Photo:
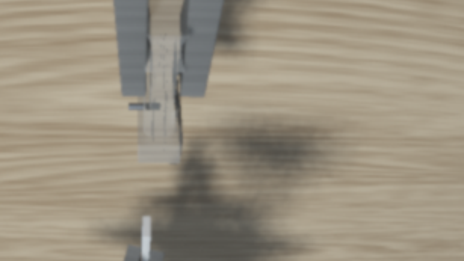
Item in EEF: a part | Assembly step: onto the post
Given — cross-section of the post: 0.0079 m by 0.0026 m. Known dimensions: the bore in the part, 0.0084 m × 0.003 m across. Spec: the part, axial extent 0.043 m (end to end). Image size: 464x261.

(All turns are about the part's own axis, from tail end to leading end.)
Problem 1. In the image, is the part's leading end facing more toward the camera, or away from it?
Away
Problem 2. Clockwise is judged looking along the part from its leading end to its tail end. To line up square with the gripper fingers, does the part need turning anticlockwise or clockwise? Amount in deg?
0 degrees
